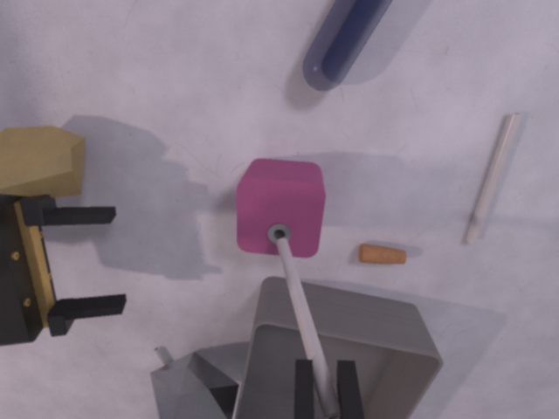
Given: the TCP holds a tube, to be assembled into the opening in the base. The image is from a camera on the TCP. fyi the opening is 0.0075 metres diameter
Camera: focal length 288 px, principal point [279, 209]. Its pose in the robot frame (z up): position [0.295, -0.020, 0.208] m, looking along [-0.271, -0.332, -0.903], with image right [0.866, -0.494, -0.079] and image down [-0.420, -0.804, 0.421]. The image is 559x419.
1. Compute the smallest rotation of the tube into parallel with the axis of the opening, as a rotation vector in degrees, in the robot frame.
[-19, -7, 0]
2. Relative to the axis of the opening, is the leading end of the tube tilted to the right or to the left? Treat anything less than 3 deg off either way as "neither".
Left
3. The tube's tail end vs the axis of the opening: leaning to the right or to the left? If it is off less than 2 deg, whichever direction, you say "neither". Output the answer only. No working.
Right
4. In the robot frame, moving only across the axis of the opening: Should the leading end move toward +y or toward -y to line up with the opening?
+y
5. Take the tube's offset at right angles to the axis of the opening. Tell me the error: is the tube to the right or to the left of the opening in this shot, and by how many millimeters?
To the right, 2 millimeters
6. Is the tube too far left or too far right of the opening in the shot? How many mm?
Right, 2 mm
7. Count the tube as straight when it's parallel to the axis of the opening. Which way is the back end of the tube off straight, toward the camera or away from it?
Away from the camera, by 11°.
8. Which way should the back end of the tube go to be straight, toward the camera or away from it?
Toward the camera, by 11°.
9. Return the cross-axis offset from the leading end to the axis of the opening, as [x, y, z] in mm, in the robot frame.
[-0.8, 2.9, 0.0]
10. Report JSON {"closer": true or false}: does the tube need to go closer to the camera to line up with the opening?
{"closer": true}
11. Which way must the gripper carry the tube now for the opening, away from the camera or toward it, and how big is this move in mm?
Toward the camera, 2 mm.
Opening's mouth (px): [279, 234]
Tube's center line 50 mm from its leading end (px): [302, 311]
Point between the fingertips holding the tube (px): [324, 372]
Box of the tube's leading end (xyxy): [276, 238, 287, 246]
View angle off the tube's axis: 45 deg
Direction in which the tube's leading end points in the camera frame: [-0.19, -0.60, 0.78]
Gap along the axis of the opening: 6 mm
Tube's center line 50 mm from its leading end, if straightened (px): [274, 297]
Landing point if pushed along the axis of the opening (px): [282, 237]
